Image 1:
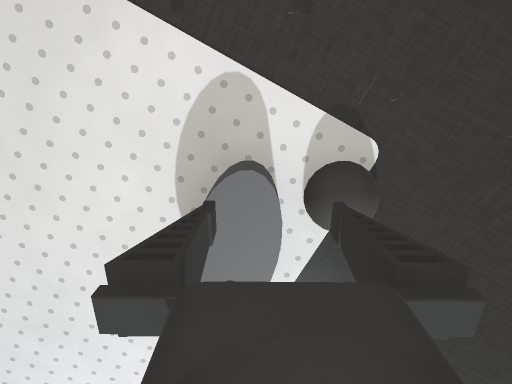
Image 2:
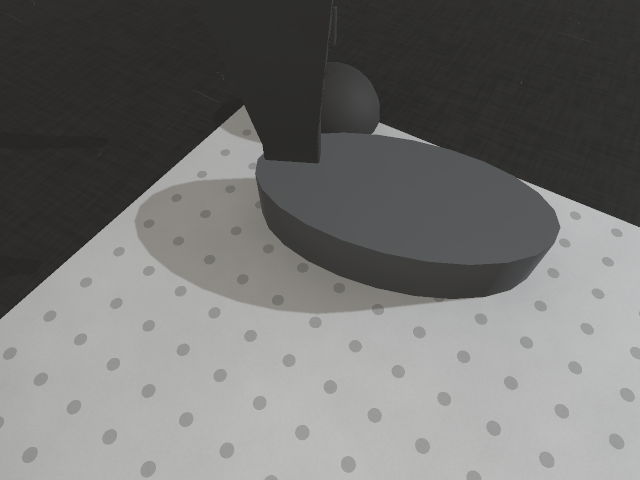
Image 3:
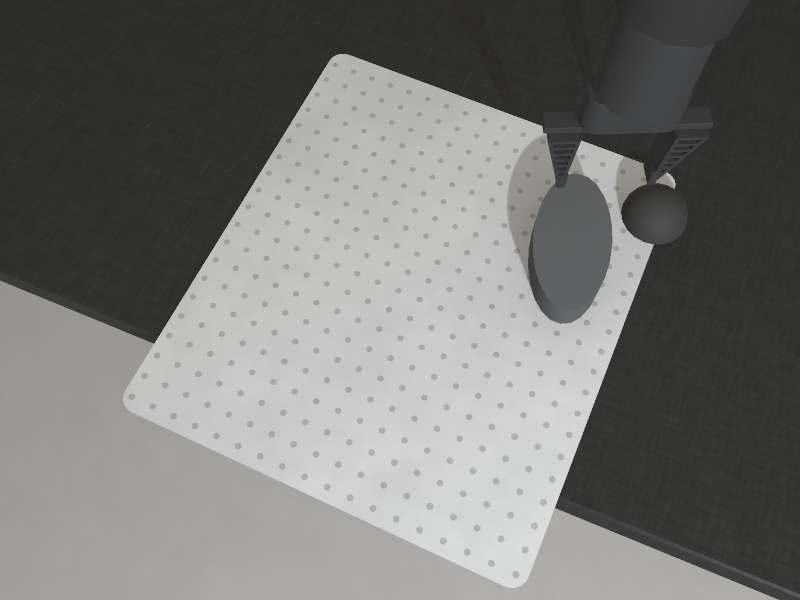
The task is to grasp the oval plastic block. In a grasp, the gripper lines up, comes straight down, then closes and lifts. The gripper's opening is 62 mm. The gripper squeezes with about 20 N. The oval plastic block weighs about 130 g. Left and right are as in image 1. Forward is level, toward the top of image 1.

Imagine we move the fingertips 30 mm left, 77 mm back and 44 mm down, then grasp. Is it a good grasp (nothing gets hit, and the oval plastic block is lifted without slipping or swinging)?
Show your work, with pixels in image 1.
Open fingertips: (190, 283) and (270, 284)
Their height above the table: 7 mm
Way in: clear.
The fingers overlap it by 18 mm from their tips.
Width at the pads: 51 mm
Once gripped, the pads press on it about 15° from head-on.
Weight: about 130 g
Center of mass: (235, 244), 38 mm horizontally from the middle of where it's gripped
The pads can hold that.
Answer: Yes

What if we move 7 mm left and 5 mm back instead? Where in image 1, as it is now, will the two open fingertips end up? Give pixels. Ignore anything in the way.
(203, 225) and (317, 226)

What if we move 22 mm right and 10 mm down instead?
(257, 208) and (365, 209)

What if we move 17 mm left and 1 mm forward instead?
(184, 214) and (300, 215)

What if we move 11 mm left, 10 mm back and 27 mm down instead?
(204, 212) and (301, 213)

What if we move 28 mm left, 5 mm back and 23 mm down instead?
(175, 208) and (275, 209)

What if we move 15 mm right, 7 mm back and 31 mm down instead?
(246, 206) and (341, 207)

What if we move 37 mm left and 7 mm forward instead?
(146, 204) and (262, 205)

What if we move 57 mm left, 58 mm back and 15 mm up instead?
(114, 322) and (226, 323)
